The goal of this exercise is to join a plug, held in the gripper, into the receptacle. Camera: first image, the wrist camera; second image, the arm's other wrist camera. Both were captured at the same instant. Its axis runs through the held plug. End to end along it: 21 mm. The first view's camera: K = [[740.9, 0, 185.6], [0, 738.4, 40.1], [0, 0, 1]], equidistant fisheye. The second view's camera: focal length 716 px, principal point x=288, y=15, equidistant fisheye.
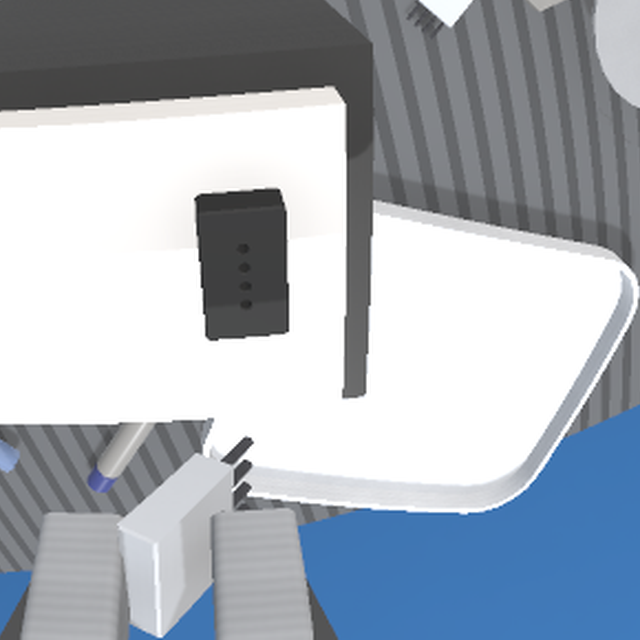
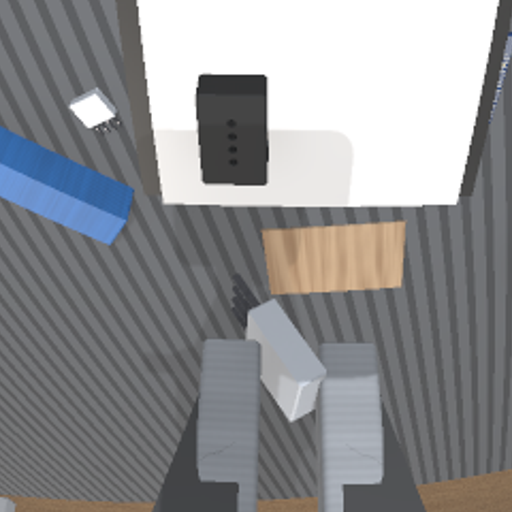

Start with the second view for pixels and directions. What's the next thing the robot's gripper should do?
Tilt the plug's back end 33 degrees left and 6 degrees to the near side, pivoting on its leading end. Roll it 2 degrees counterclockwise, as seen from its back end. Move the plug 2.5 mm left and 3.5 mm to the far side. Then guide it straight in.
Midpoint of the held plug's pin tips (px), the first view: x=246, y=475
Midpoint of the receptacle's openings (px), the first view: x=244, y=278
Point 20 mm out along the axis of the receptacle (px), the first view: x=256, y=353
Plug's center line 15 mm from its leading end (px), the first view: x=174, y=551
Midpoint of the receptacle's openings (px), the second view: x=232, y=143
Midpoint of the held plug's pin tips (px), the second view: x=235, y=293
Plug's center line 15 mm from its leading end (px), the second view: x=285, y=367
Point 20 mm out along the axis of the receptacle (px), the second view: x=226, y=216
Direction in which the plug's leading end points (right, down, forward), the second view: [-0.53, -0.56, 0.64]
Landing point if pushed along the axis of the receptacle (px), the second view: x=246, y=131
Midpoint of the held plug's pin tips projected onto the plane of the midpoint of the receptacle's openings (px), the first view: x=227, y=296

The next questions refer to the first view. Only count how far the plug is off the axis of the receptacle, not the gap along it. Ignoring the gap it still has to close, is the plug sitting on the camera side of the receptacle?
No

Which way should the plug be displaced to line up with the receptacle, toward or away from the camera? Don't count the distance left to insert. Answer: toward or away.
toward
